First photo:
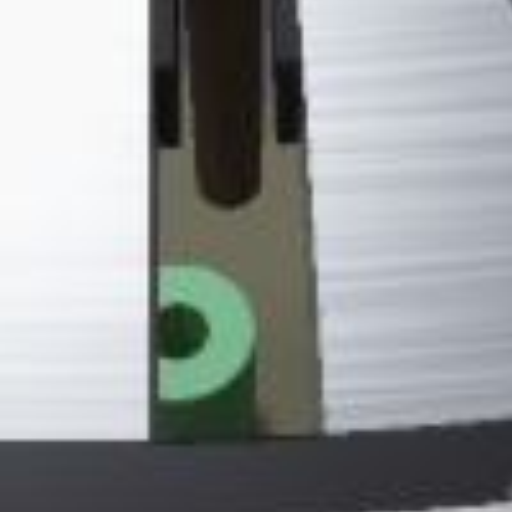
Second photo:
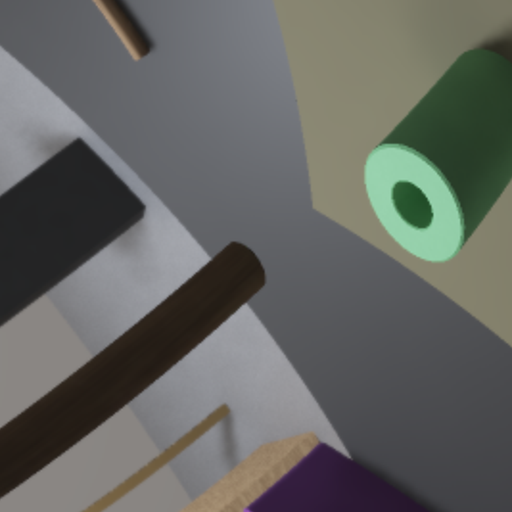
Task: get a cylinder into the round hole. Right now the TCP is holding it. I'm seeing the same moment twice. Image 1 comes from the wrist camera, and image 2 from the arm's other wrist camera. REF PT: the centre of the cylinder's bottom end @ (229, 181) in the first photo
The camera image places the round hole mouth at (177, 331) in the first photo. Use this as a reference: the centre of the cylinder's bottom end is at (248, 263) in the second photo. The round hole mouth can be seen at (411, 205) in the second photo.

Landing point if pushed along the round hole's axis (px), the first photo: (231, 272)
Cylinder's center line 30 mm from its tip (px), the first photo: (225, 51)
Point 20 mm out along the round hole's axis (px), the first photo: (171, 268)
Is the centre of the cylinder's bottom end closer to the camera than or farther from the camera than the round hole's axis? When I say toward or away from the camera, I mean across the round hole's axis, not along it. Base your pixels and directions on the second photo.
Farther
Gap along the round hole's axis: 25.9 mm
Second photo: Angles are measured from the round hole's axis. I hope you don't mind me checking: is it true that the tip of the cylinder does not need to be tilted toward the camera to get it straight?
No
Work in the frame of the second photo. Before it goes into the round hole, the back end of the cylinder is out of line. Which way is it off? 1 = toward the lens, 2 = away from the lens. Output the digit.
1
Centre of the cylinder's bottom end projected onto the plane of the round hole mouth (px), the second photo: (360, 157)
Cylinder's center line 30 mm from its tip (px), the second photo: (69, 412)
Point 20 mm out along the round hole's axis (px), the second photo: (330, 292)
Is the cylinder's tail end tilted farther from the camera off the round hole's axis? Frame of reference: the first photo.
No
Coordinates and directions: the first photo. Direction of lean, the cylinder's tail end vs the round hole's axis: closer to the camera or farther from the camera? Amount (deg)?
Closer, 2°
